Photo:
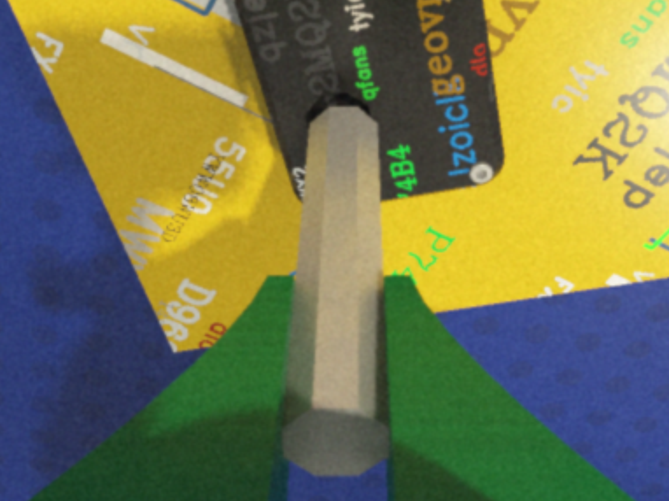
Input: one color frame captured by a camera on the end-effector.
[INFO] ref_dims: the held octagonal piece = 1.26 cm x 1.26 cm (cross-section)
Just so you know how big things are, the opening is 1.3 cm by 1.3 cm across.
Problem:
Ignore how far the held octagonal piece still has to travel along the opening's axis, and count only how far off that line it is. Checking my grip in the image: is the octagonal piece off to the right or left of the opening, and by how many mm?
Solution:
Right, 1 mm
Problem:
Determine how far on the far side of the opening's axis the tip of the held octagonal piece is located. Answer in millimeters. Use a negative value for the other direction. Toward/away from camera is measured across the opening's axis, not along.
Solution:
-2
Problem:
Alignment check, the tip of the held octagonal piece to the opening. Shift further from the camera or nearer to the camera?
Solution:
Further
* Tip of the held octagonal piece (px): [343, 135]
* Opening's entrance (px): [339, 122]
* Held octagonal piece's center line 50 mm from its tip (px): [338, 333]
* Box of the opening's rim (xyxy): [305, 92, 372, 150]
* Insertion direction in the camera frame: [0.00, -0.53, 0.85]
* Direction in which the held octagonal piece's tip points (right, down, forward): [0.00, -0.53, 0.85]
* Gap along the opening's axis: 8 mm
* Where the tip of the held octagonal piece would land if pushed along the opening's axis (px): [344, 114]
